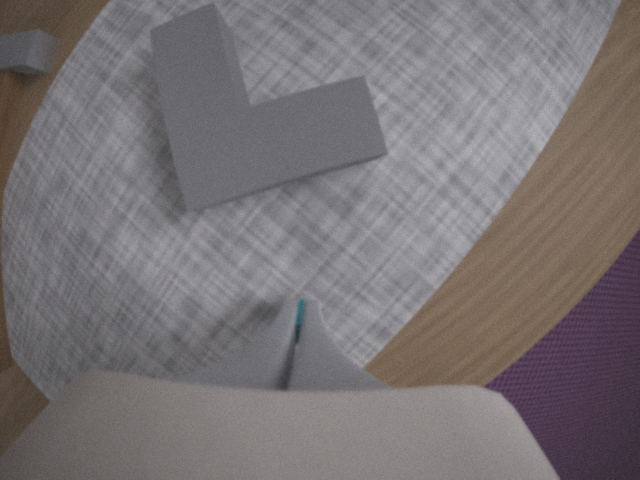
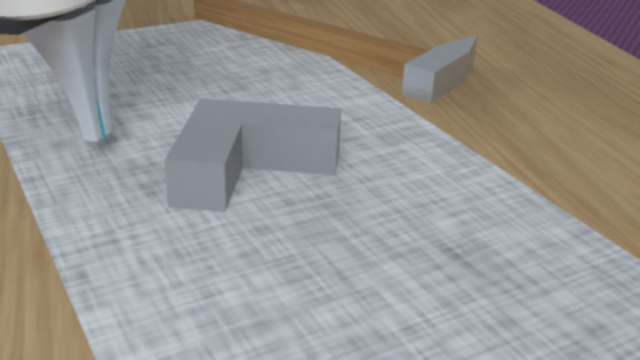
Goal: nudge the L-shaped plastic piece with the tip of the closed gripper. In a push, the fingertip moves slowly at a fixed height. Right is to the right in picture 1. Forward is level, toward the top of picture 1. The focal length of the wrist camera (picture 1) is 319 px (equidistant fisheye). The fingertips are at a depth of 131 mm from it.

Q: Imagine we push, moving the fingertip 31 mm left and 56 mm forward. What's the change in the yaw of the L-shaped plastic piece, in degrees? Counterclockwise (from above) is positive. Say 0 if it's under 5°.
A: -16
